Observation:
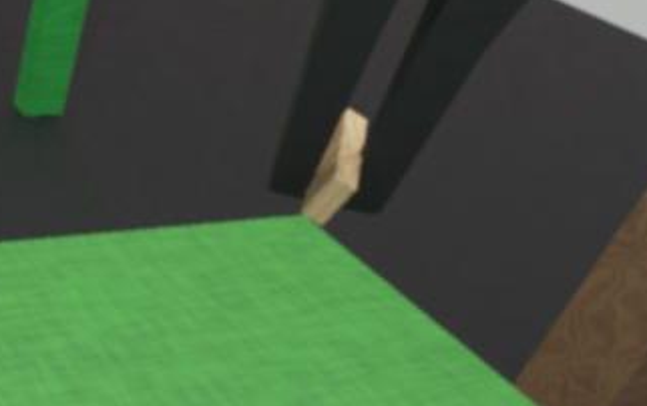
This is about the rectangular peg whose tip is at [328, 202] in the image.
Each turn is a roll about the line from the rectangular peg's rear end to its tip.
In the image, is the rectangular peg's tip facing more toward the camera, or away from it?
Toward
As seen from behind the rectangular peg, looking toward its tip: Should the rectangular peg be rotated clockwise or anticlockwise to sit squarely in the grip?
Clockwise
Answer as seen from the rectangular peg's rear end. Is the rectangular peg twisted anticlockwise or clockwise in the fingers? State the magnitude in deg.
Anticlockwise, 18°
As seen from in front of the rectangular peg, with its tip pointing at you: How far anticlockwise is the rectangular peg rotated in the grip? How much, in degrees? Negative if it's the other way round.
-18
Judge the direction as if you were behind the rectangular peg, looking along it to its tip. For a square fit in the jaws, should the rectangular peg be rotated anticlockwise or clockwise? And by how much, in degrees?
Clockwise, 18°
